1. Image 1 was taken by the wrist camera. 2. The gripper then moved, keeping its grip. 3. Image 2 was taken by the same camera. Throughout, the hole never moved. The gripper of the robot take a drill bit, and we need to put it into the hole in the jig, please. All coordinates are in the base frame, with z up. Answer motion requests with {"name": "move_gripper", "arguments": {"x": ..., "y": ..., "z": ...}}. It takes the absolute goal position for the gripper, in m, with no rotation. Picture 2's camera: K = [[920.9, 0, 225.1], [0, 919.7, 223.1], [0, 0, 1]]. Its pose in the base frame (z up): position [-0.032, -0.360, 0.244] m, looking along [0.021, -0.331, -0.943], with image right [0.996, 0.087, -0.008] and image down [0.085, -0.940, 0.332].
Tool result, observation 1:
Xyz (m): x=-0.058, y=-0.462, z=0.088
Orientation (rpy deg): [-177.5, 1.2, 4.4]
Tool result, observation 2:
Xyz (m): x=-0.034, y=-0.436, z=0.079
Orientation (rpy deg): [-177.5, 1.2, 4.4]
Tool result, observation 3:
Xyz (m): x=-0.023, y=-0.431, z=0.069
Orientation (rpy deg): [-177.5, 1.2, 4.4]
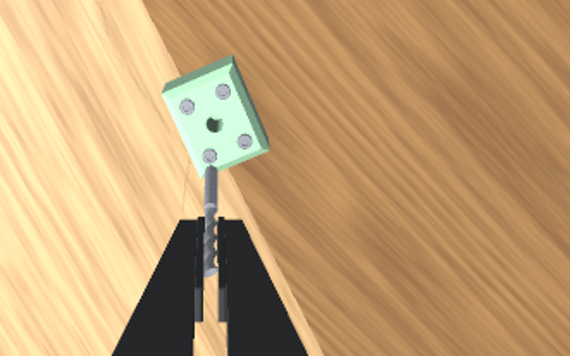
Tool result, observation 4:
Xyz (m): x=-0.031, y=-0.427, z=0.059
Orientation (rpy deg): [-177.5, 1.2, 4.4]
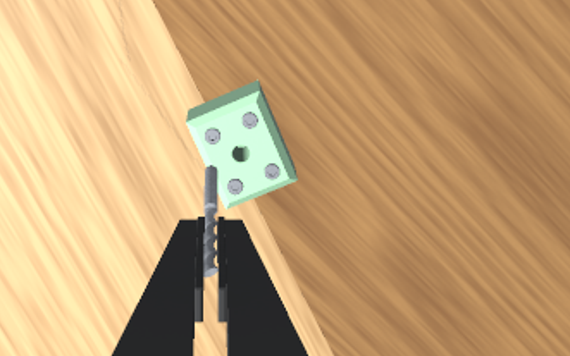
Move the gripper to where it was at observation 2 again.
{"name": "move_gripper", "arguments": {"x": -0.034, "y": -0.436, "z": 0.079}}
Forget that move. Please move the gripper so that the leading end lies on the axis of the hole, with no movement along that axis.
{"name": "move_gripper", "arguments": {"x": -0.024, "y": -0.423, "z": 0.059}}
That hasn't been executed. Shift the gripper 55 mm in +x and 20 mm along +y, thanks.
{"name": "move_gripper", "arguments": {"x": 0.024, "y": -0.407, "z": 0.059}}
